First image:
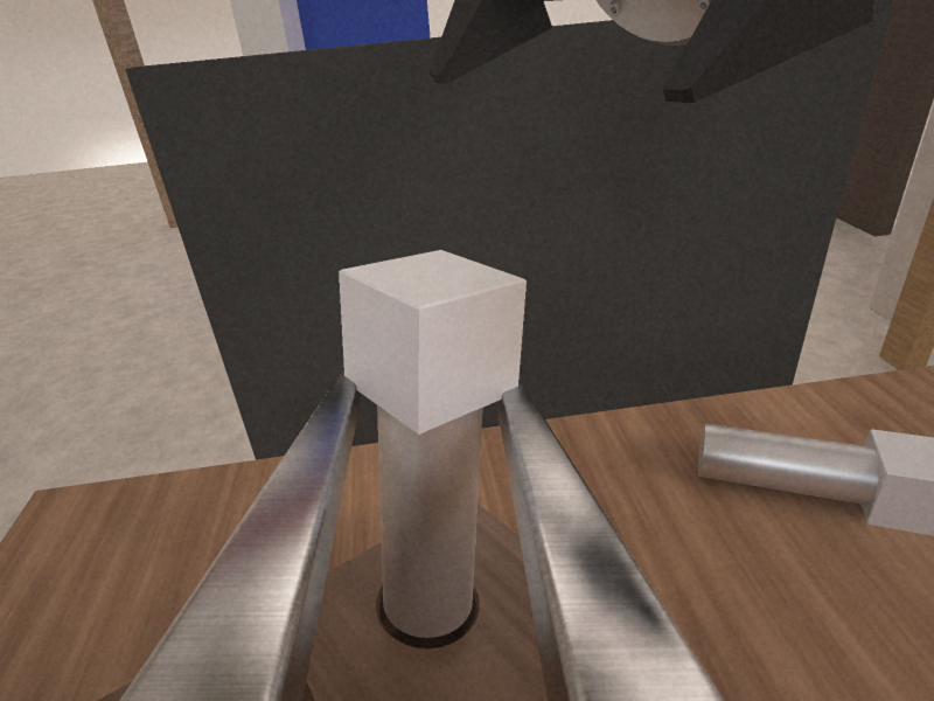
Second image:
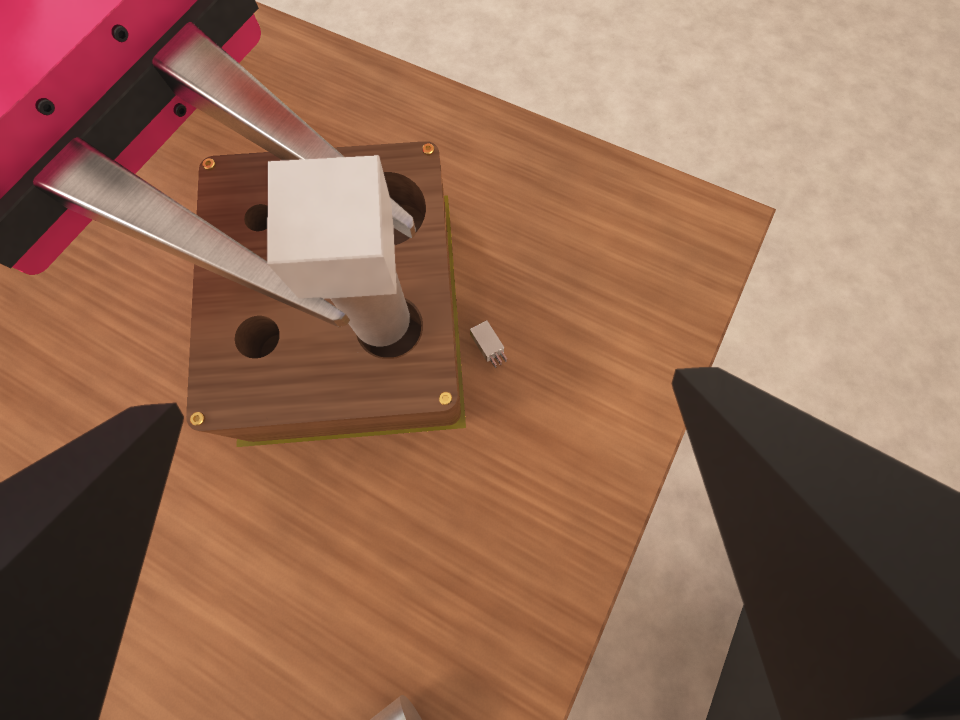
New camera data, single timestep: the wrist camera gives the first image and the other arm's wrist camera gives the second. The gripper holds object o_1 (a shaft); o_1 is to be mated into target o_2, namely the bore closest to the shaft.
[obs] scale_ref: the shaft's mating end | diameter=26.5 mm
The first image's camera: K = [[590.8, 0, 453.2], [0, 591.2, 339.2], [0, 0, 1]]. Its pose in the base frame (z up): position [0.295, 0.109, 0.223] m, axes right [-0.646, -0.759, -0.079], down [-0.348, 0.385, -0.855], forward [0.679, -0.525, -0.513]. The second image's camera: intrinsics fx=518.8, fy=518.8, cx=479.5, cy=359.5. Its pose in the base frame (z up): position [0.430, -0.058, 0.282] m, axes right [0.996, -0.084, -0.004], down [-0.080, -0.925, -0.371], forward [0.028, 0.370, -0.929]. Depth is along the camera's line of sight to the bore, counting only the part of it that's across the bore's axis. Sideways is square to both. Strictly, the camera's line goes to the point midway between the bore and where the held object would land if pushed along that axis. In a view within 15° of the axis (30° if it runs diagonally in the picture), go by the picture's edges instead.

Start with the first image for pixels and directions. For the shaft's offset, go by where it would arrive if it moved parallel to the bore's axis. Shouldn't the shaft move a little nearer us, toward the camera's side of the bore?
No

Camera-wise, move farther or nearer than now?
Farther

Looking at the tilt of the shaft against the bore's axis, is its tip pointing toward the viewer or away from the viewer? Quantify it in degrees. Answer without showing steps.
Toward, 1.8°

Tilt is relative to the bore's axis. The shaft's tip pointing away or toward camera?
toward

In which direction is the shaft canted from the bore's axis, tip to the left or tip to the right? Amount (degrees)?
0.0°

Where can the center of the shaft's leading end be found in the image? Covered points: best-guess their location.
(428, 599)

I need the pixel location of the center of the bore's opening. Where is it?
(427, 602)

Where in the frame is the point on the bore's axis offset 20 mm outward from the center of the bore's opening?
(428, 553)

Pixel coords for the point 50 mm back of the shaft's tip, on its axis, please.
(429, 459)

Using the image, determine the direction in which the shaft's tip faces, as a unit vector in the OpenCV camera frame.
[-0.03, 0.91, 0.41]

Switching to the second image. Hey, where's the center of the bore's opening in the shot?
(389, 326)

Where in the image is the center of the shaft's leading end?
(380, 318)

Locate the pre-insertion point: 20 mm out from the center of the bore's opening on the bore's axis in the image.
(381, 312)

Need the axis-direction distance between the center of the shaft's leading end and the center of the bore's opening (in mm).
6 mm

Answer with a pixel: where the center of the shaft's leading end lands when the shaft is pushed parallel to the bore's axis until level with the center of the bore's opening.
(383, 322)

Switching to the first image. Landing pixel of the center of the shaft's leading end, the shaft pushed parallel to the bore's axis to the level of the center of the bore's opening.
(427, 612)
